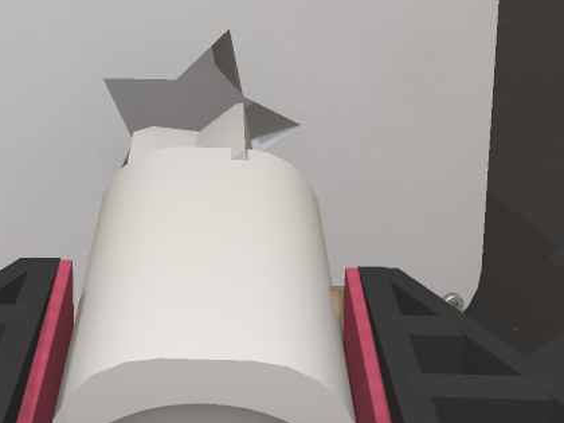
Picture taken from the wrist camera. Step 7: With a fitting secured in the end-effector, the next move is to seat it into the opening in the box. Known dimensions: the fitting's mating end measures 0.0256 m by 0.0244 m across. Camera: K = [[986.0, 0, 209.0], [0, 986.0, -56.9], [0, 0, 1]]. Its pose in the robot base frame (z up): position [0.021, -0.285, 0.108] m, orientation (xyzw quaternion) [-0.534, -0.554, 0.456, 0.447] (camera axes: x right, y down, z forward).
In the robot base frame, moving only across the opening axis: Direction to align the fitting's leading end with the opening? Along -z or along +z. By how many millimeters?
3.3 mm +z
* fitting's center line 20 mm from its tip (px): x=209, y=245
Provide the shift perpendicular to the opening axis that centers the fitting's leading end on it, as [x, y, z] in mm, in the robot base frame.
[0.4, -1.4, 3.3]
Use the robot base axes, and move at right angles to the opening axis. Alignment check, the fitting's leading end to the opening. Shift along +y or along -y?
-y
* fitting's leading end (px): x=211, y=166
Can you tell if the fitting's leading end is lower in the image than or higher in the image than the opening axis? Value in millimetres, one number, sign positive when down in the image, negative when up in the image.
3.3
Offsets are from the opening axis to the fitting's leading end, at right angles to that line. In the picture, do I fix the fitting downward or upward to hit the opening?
Fix it upward in the picture.
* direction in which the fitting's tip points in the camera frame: [0.01, -0.28, 0.96]
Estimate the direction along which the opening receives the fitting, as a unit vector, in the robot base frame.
[-0.96, -0.29, 0.00]
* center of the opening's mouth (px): x=194, y=134
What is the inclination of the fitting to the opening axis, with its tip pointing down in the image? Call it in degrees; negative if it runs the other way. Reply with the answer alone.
-6
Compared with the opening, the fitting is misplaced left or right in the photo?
Right
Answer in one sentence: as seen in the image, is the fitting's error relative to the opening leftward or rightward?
Its error is rightward.
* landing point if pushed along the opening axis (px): x=203, y=154
